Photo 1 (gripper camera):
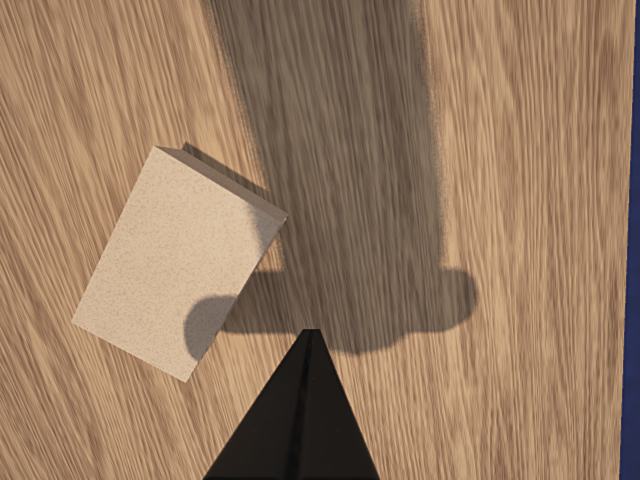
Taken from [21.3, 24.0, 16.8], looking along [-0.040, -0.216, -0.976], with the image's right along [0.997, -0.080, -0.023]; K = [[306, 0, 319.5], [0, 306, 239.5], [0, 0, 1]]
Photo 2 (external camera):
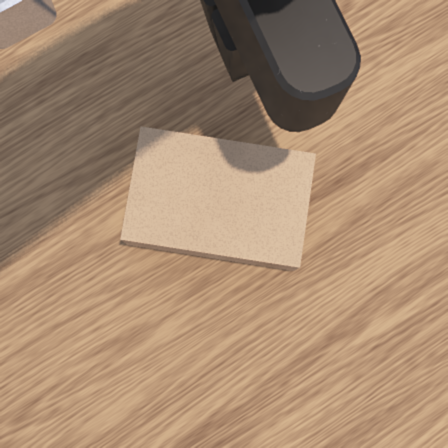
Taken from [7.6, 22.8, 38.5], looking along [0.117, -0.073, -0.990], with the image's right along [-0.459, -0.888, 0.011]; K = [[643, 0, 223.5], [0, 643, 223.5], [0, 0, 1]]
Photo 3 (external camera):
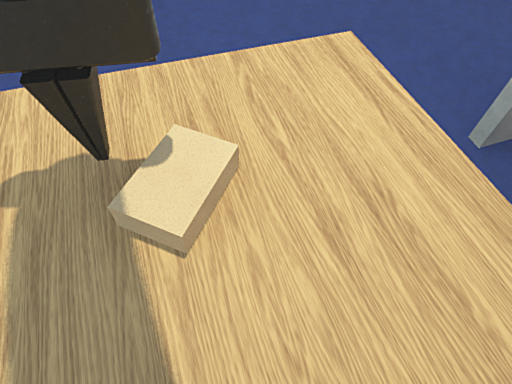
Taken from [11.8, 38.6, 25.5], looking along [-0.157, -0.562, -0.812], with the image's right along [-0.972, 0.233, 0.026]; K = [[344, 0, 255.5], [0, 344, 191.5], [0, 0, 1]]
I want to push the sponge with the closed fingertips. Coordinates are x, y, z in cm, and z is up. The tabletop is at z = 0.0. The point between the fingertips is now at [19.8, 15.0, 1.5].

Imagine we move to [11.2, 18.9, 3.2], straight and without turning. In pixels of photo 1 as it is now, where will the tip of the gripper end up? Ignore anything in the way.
[125, 296]

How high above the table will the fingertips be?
3.2 cm

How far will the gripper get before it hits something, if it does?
About 4.0 cm

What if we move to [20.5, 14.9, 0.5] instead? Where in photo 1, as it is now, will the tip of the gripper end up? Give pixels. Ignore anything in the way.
[325, 330]

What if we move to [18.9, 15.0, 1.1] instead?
[297, 335]

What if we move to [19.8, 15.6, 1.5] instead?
[310, 328]

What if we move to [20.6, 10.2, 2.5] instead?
[333, 425]
